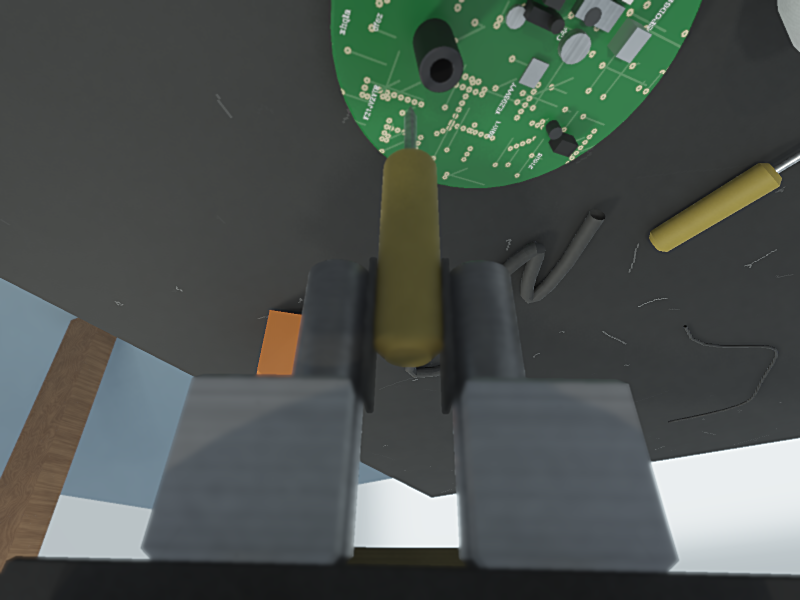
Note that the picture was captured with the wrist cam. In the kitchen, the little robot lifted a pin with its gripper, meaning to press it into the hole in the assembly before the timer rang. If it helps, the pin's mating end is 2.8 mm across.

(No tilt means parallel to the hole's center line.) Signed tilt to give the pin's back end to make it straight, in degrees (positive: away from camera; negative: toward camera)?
-1.5°

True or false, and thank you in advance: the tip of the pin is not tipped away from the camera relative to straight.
True

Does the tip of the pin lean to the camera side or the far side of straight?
It leans to the camera side, by 1.5°.

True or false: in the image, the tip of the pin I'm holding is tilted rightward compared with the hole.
True

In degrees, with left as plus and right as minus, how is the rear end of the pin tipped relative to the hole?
+6.5°

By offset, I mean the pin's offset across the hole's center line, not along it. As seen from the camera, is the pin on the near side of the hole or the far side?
far

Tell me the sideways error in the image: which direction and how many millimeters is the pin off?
Left, 9.1 mm
